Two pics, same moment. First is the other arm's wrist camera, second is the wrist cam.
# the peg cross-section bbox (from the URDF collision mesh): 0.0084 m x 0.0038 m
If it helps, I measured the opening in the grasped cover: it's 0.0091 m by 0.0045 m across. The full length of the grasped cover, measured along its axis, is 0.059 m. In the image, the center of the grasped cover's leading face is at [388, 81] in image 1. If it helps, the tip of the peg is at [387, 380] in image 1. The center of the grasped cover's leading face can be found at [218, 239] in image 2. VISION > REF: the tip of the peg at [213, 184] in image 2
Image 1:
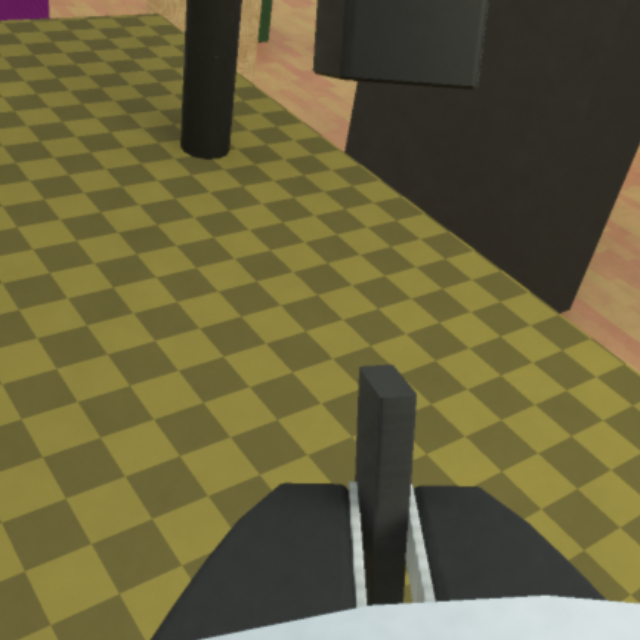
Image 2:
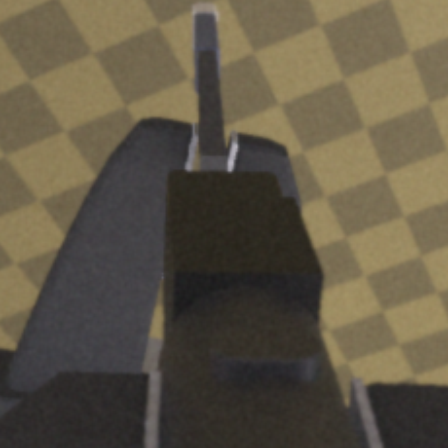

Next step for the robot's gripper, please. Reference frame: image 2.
Tilt the grasped cover's rear end 3° left, pivoting on its leading end. Twist it 3° counterclockwise, as seen from its rear end. Move the grasped cover 4.1 mm away from the camera. Then push it straight on.
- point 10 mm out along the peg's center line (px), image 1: [391, 285]
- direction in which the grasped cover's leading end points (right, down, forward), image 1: [-0.07, 0.94, 0.34]
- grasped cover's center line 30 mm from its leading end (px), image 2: [244, 379]
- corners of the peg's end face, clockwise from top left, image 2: [199, 155], [227, 155], [227, 211], [200, 212]
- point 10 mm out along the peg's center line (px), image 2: [215, 210]
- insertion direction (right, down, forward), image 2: [-0.01, -0.37, 0.93]
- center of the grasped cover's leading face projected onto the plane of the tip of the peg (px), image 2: [213, 156]
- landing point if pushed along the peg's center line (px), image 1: [375, 365]

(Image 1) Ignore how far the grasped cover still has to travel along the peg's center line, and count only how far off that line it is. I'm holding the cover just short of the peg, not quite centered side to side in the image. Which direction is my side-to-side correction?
Rightward.

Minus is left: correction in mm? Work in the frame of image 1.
1.3 mm
